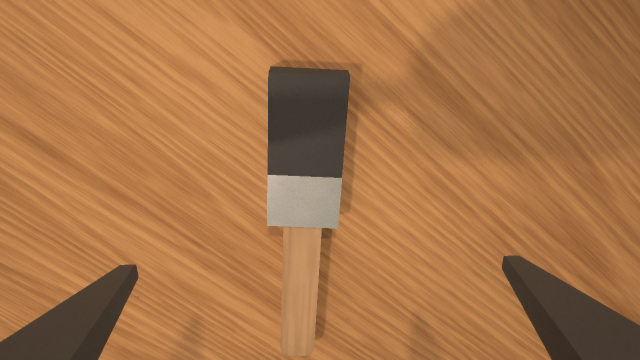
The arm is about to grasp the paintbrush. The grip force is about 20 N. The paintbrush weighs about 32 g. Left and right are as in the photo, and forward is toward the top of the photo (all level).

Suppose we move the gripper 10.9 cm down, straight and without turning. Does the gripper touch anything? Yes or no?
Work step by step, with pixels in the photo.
Path of the gripper's tip: (320, 265) to (317, 139)
Height above the table: 8.8 cm to -2.1 cm
After 8.8 cm, a finger hits the table at (433, 148).
Answer: Yes

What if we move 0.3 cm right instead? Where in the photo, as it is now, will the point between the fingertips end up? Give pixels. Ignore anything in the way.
(332, 265)

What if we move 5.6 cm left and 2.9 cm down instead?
(159, 217)

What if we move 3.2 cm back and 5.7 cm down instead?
(318, 249)
